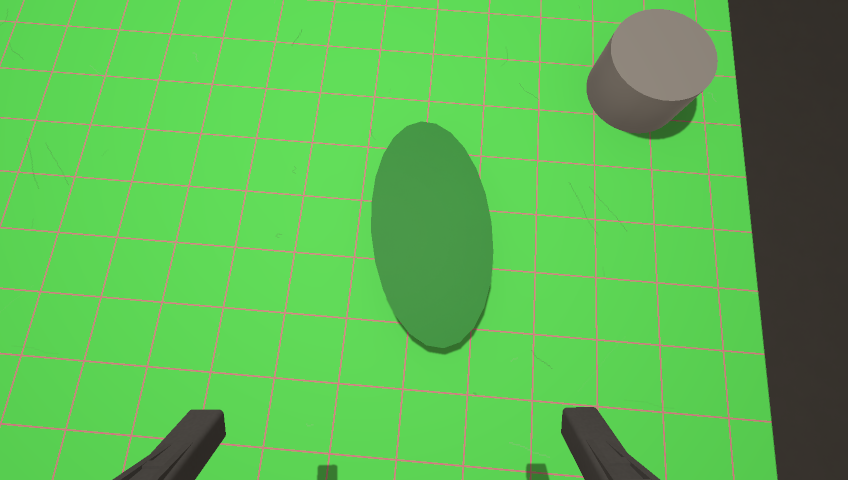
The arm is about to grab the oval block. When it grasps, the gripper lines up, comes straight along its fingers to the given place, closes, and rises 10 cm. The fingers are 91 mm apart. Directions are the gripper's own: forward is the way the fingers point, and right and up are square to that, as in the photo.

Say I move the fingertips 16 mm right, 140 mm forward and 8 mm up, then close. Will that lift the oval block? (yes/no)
no
